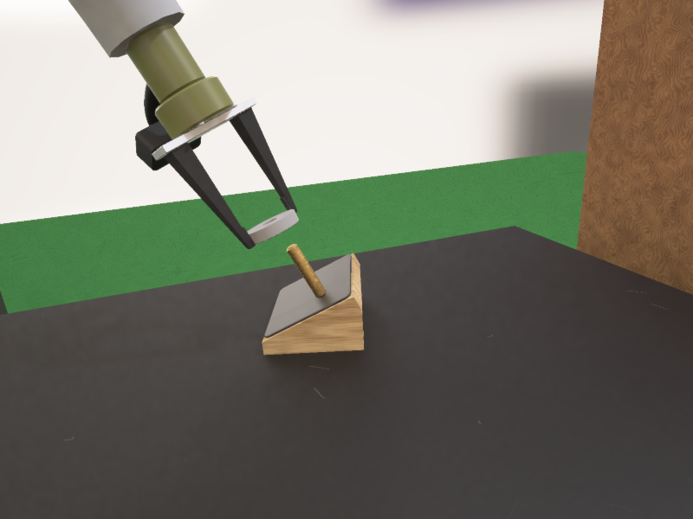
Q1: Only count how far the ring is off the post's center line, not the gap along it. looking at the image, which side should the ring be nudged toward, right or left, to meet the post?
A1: right

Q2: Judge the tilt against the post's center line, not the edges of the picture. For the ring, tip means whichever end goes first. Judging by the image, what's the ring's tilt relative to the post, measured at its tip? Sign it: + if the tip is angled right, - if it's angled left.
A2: -4°

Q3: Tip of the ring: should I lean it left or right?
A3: Right.

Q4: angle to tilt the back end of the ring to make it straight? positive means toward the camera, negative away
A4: +3°
